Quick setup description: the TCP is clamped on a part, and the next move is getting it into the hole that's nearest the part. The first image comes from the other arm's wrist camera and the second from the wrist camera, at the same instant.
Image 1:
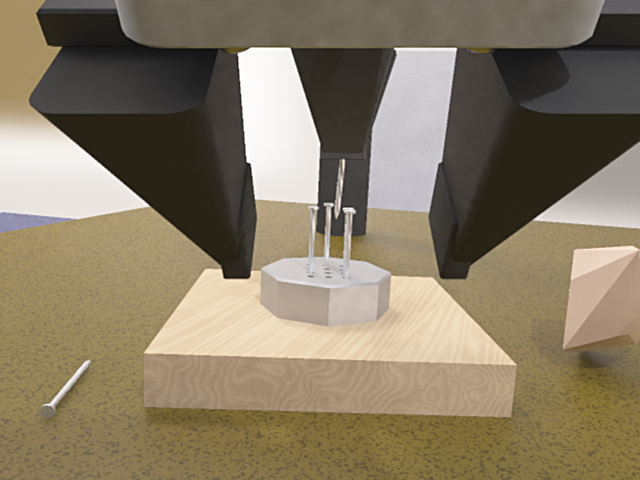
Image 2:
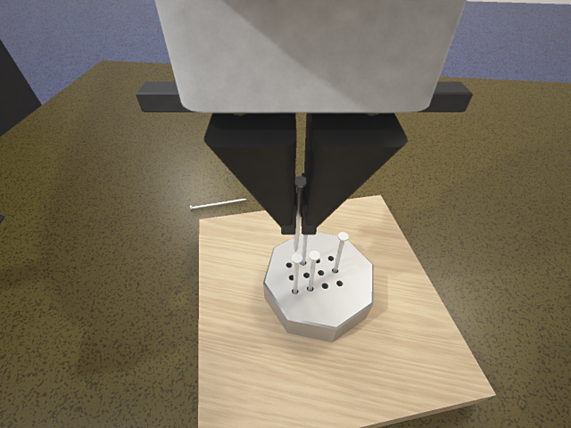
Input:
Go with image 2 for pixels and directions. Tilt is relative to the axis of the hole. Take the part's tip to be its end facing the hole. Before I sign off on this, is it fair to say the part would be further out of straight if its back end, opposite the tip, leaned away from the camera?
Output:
No
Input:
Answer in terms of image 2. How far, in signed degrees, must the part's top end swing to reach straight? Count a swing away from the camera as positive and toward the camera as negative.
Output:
+3°
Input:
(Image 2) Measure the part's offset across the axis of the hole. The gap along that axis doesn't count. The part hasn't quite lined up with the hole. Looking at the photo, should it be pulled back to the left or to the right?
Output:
It should be pulled back to the left.
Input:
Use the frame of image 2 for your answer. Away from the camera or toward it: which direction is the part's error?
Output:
Toward the camera.
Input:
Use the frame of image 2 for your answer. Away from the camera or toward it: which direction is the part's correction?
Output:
Away from the camera.
